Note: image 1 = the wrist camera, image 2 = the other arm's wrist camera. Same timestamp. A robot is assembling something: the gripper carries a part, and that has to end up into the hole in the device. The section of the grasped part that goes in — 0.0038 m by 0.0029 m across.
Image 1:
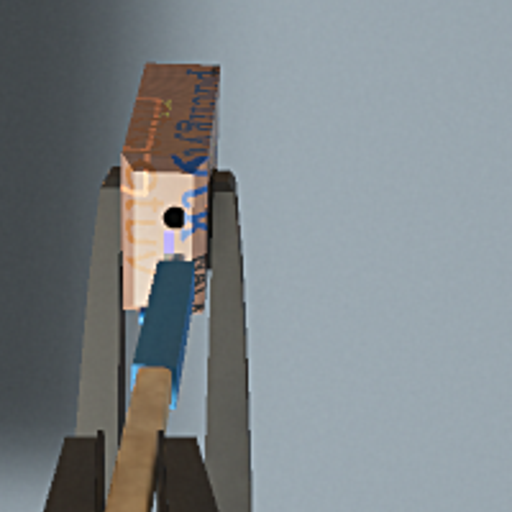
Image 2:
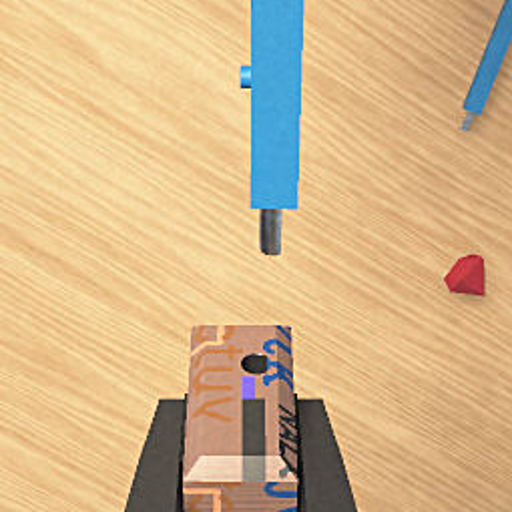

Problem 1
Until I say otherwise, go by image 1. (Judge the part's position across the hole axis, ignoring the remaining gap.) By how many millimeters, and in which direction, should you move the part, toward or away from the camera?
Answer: 1.4 mm away from the camera
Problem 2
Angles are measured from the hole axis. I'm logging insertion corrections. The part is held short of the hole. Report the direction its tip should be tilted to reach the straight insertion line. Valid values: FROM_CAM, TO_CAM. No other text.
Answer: TO_CAM
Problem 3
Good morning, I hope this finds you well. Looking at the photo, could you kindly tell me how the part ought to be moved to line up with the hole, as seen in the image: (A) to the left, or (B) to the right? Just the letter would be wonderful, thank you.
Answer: A
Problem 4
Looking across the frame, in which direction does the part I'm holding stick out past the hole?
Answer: To the right.
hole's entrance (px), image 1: [175, 217]
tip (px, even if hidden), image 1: [179, 262]
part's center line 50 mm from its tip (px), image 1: [154, 386]
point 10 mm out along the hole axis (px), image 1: [171, 243]
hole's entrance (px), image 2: [256, 363]
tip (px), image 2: [272, 249]
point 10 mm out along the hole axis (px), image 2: [257, 310]
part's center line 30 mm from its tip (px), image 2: [276, 29]
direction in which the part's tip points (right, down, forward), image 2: [0.00, 0.83, 0.55]
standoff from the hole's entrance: 19.5 mm
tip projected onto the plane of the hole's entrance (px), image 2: [270, 358]
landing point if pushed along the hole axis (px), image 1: [187, 212]
